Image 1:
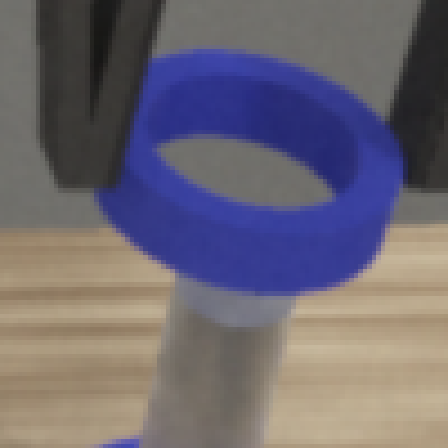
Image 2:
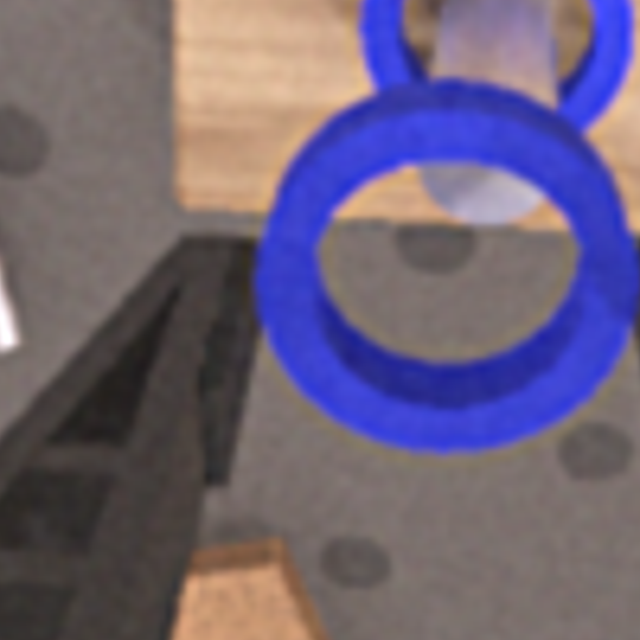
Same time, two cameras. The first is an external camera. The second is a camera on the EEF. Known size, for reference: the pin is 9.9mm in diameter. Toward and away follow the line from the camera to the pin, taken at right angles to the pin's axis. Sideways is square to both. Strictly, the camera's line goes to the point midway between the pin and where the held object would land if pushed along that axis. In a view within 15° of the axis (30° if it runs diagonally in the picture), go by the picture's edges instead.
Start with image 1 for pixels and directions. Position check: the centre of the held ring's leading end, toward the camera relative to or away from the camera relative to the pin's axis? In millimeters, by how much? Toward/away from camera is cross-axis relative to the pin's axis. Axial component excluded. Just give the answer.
toward, 2 mm
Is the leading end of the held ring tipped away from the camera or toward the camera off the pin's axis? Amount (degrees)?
toward, 2 degrees
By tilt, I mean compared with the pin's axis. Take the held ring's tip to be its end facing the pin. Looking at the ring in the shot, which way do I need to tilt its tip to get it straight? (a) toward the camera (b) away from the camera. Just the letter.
b
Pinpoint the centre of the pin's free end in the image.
[235, 286]
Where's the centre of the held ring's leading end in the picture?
[236, 202]
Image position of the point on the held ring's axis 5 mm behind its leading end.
[249, 154]
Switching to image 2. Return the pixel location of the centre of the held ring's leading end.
[448, 246]
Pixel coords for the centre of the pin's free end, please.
[486, 160]
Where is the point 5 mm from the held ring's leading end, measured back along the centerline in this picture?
[448, 278]
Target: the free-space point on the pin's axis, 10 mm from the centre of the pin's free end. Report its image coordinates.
[481, 218]
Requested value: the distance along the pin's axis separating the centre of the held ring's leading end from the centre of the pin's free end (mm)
11 mm
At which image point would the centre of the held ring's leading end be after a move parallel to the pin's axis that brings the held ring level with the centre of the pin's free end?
[455, 182]
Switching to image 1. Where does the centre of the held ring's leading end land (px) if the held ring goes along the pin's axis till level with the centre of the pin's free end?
[215, 301]
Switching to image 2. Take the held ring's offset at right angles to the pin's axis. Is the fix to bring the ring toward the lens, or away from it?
Toward the lens, 2 mm.
